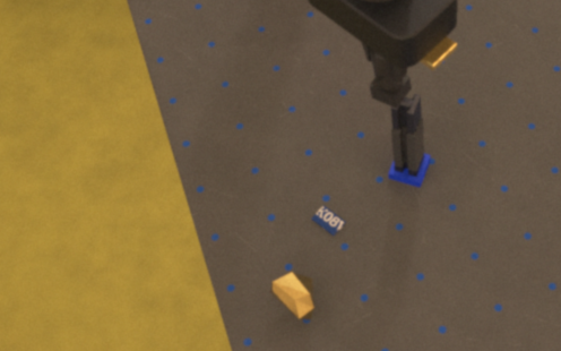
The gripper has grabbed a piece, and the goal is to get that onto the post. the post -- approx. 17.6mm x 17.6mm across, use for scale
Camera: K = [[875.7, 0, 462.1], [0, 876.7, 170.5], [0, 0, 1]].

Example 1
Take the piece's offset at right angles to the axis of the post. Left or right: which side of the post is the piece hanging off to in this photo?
left
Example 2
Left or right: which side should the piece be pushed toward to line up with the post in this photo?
right
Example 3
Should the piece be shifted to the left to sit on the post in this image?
No
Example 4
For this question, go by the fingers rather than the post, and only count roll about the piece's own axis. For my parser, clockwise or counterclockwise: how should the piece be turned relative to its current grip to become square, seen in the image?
clockwise
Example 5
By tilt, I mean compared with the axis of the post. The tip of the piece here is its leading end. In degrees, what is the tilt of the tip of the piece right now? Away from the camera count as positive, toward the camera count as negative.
-8°
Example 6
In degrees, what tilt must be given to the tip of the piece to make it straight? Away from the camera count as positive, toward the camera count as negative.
+8°
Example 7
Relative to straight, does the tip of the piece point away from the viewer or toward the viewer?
toward
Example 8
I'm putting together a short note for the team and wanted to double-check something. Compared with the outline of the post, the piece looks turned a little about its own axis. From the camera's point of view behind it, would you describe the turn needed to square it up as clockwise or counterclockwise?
Counterclockwise
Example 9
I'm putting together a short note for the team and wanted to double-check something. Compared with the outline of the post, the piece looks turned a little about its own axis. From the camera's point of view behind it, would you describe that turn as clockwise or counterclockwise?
Clockwise
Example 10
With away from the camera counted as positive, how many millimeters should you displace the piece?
-2.3 mm
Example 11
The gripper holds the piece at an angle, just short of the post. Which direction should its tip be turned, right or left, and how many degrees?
Left, 4 degrees
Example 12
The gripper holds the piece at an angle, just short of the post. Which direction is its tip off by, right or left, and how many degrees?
Right, 4 degrees
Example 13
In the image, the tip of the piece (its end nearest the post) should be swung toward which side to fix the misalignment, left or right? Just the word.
left
